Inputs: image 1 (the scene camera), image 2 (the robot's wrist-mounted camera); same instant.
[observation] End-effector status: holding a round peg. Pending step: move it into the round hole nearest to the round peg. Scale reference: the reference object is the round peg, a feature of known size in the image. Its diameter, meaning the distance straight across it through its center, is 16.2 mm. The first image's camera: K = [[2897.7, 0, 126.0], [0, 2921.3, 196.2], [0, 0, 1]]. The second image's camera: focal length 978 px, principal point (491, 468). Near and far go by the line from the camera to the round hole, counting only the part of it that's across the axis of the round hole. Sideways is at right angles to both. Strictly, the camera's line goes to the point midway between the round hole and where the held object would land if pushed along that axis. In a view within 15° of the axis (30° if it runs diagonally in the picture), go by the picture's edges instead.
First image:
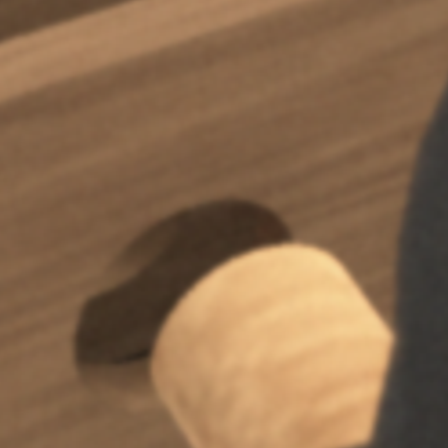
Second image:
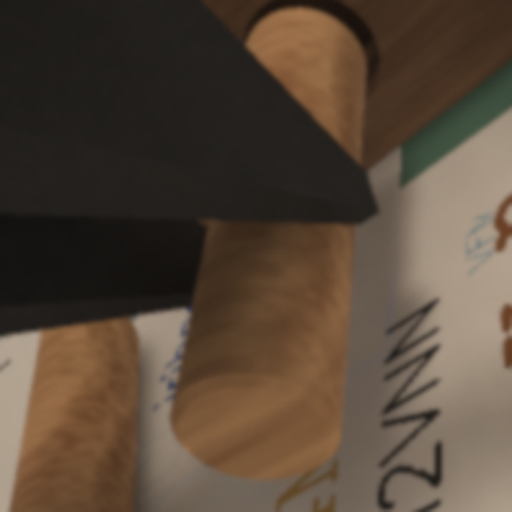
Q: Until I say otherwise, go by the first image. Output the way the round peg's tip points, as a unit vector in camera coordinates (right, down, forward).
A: [-0.42, -0.62, 0.66]
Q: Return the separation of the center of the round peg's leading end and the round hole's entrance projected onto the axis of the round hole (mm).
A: 5.8
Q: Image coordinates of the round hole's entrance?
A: (186, 306)
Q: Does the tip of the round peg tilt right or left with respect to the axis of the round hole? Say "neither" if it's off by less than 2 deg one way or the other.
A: right
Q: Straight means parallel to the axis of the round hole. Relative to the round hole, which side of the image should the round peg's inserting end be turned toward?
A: Left
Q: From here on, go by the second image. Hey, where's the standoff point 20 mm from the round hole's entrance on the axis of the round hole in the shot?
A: (302, 134)
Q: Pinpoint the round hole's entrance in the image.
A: (311, 61)
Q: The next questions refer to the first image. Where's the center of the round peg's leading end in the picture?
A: (246, 324)
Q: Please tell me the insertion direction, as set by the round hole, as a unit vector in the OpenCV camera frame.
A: [-0.49, -0.56, 0.67]
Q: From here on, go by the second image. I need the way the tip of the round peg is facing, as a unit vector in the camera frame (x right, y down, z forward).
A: [-0.04, -0.80, 0.60]
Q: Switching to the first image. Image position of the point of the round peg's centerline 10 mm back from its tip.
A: (309, 416)
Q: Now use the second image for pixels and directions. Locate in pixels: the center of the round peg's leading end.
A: (306, 62)
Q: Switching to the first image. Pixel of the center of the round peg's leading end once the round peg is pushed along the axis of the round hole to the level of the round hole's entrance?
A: (206, 278)
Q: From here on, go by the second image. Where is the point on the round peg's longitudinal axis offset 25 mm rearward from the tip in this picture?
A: (291, 177)
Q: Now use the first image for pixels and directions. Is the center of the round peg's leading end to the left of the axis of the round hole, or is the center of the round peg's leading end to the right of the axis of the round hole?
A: right
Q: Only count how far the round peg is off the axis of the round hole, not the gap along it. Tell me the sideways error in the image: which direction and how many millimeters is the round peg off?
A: Right, 2.5 mm
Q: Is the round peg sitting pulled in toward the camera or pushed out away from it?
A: Pulled in toward the camera, 1.0 mm.
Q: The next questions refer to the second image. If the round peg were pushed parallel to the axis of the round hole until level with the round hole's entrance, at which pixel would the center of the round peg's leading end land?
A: (309, 43)
